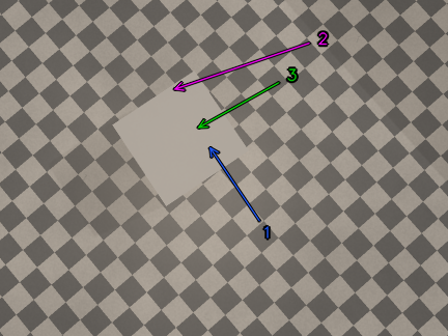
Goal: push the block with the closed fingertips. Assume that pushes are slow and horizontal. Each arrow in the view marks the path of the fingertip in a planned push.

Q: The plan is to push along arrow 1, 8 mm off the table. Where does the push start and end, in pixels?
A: From (259, 220) to (210, 148)

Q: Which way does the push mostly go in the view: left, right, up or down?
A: up

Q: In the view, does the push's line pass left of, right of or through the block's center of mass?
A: Right of it

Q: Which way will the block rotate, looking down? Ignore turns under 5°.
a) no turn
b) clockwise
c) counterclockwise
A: c
